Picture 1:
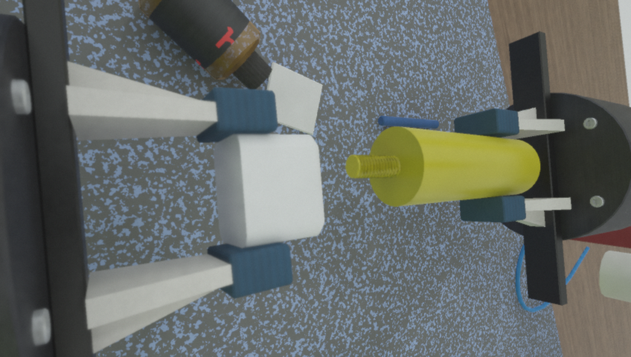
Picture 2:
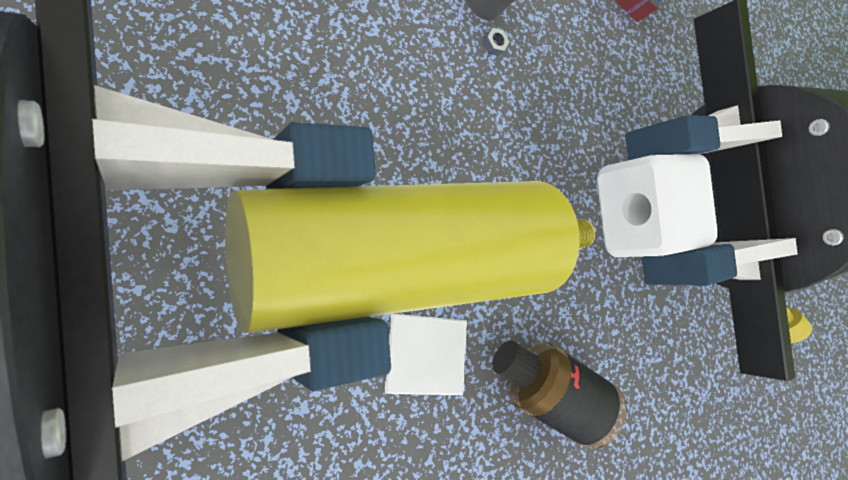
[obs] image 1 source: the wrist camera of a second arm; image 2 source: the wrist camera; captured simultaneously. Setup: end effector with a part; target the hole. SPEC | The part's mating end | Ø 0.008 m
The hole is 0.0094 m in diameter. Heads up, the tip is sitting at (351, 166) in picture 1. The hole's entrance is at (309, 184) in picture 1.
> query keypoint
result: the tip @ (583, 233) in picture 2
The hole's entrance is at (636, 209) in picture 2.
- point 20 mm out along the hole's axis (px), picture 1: (363, 180)
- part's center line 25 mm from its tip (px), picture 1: (407, 166)
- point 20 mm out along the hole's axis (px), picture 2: (588, 215)
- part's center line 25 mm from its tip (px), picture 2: (513, 239)
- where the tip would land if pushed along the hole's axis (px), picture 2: (627, 227)
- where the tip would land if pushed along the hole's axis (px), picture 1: (302, 169)

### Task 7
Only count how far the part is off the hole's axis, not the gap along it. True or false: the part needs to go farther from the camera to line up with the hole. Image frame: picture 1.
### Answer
False

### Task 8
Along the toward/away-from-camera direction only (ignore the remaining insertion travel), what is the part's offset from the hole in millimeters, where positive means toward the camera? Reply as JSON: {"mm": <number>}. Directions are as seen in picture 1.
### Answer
{"mm": -4}

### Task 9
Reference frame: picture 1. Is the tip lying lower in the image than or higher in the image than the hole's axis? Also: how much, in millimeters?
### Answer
5 mm higher

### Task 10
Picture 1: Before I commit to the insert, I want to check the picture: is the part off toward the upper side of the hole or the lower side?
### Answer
It's off toward the upper side in the picture.

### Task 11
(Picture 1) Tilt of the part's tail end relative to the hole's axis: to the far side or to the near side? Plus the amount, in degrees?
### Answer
1° to the near side

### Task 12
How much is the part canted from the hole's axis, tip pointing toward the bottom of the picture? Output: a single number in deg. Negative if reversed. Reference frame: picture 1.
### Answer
-2

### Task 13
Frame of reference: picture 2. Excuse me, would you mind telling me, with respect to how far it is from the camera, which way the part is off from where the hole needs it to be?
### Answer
Too far from the camera

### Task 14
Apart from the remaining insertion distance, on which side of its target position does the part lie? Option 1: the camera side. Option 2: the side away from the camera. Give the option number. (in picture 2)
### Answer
2

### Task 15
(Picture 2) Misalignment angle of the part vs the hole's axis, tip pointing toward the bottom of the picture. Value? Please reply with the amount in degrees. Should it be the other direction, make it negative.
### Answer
3
